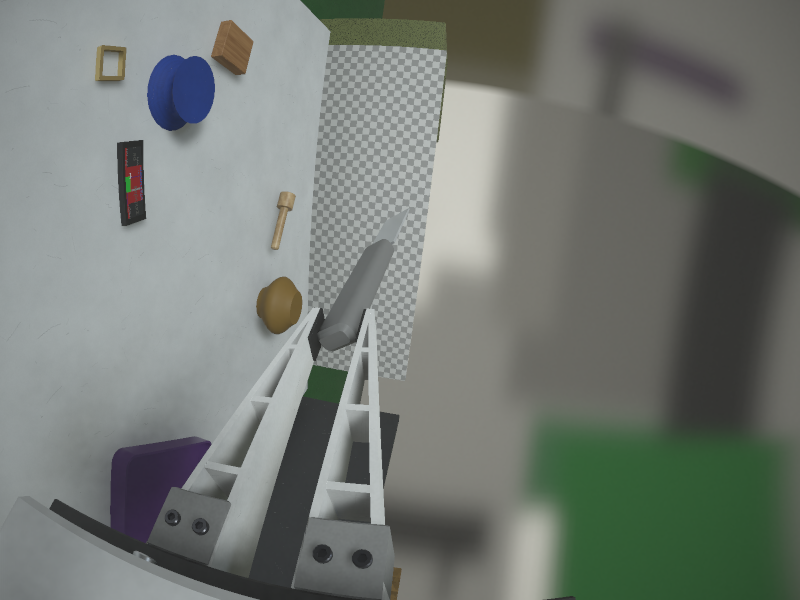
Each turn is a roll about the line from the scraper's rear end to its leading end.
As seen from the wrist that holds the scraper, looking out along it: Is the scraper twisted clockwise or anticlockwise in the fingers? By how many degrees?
Anticlockwise, 31 deg
